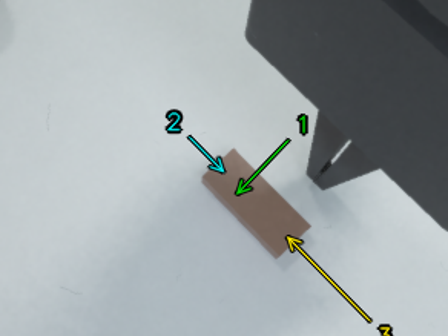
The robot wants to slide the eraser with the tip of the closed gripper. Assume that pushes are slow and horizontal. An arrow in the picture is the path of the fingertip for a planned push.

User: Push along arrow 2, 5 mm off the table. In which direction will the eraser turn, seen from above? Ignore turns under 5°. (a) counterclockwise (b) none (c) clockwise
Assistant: b
